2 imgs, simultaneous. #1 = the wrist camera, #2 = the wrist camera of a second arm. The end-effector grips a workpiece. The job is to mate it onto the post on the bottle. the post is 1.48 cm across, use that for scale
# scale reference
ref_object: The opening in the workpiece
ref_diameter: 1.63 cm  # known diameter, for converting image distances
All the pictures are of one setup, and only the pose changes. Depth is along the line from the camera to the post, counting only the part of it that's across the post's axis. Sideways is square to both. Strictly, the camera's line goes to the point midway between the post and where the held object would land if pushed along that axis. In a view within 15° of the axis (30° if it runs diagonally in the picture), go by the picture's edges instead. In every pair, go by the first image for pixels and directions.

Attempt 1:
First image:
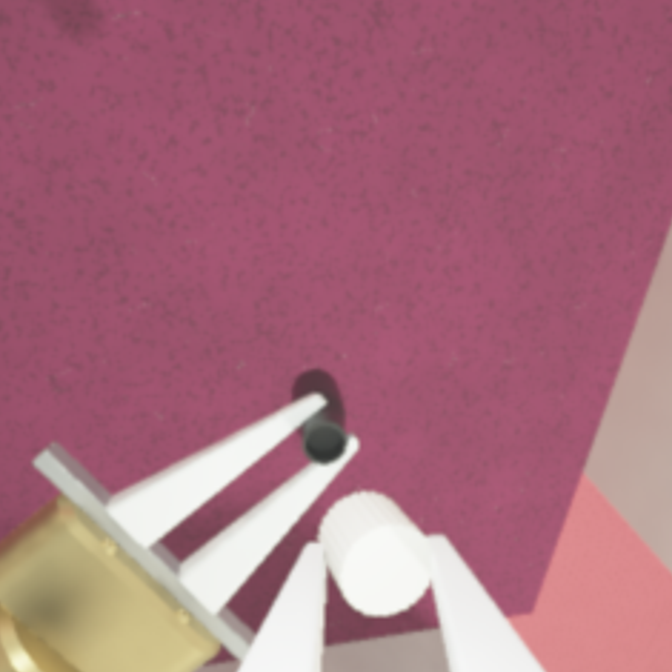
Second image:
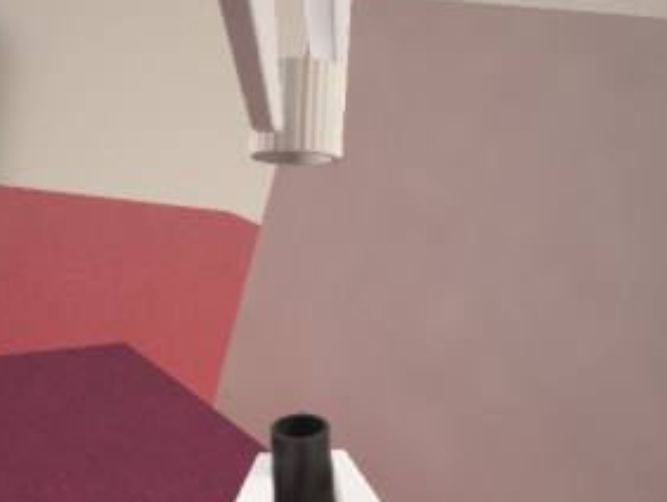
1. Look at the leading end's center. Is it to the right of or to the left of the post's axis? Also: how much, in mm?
4.5 mm right
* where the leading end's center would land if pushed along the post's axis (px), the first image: (339, 441)
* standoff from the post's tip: 63.2 mm

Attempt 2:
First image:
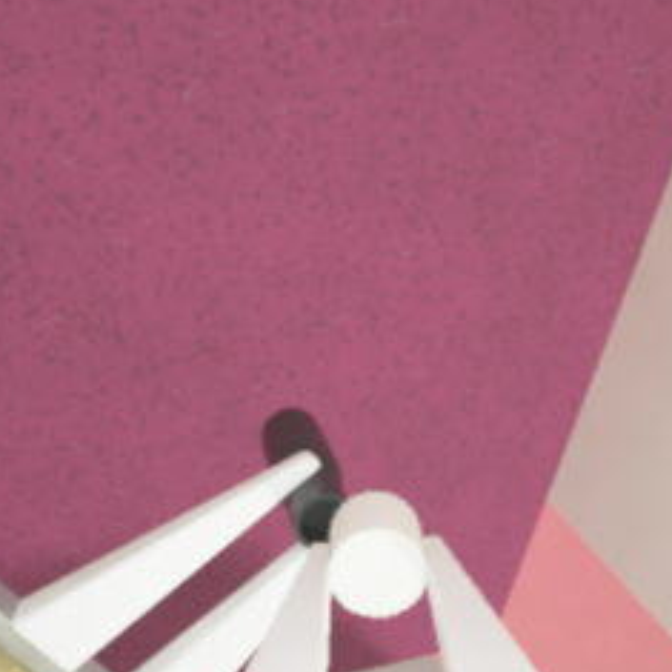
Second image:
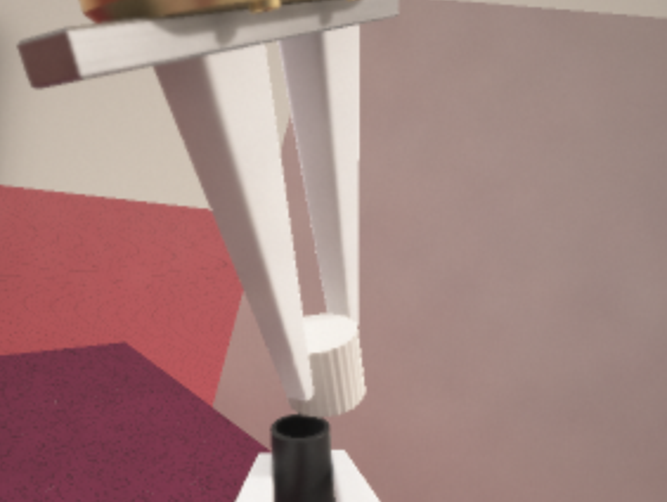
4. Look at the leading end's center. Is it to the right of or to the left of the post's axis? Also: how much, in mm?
9.7 mm right
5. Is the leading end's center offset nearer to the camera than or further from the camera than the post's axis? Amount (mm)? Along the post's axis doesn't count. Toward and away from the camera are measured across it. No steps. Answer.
4.9 mm further
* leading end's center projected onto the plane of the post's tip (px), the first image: (370, 522)
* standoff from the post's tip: 4.7 mm

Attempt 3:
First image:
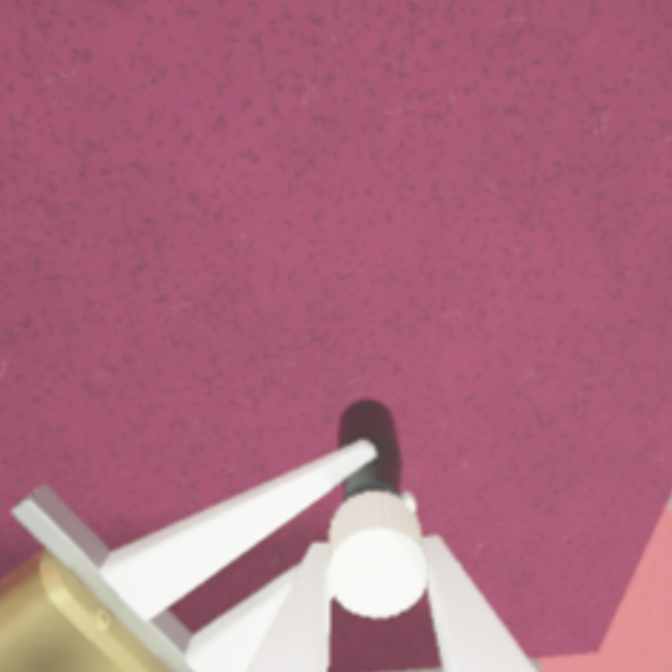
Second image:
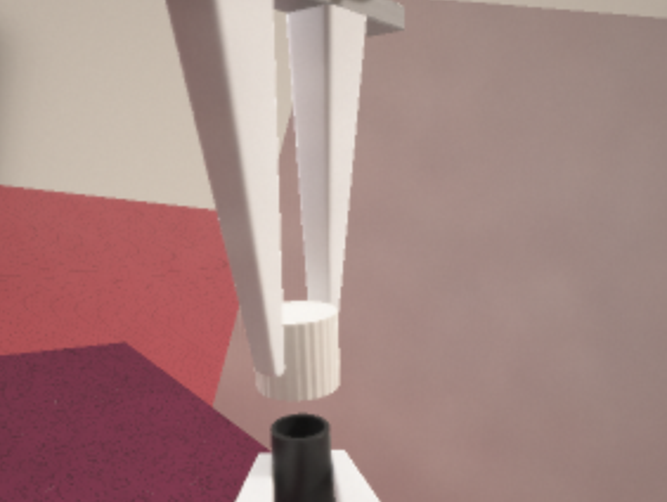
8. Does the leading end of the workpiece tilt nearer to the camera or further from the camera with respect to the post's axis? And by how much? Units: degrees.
0°
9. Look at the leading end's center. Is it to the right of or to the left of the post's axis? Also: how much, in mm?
0.0 mm
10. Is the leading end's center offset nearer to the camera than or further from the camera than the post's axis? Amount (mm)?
0.0 mm
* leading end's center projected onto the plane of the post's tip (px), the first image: (373, 509)
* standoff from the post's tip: 11.3 mm

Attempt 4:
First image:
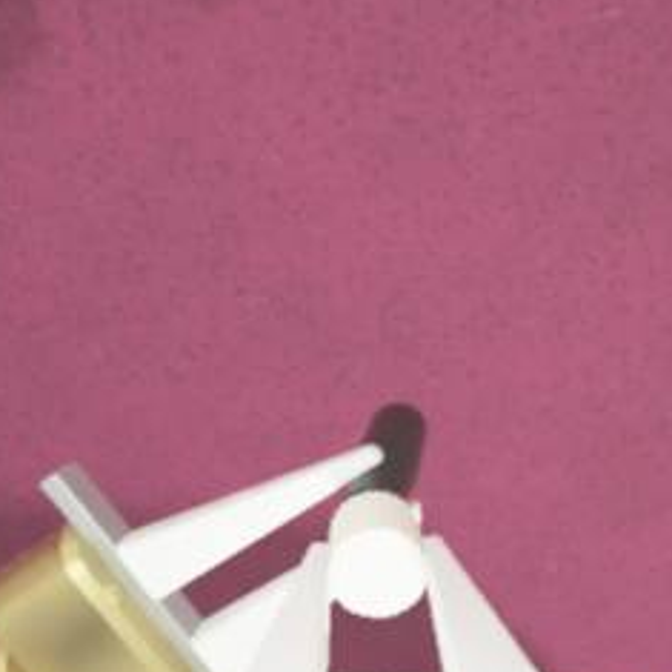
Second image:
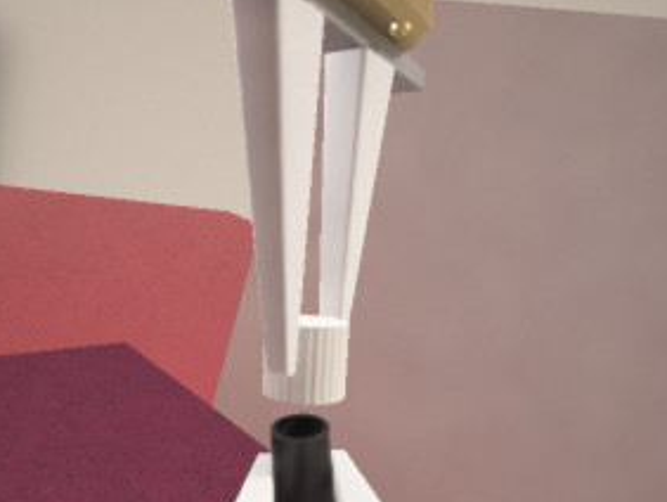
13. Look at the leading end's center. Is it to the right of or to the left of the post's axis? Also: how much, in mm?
2.2 mm right
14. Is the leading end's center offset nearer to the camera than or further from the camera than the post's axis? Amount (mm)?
0.7 mm nearer
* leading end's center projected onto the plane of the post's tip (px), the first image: (379, 516)
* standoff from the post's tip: 7.9 mm
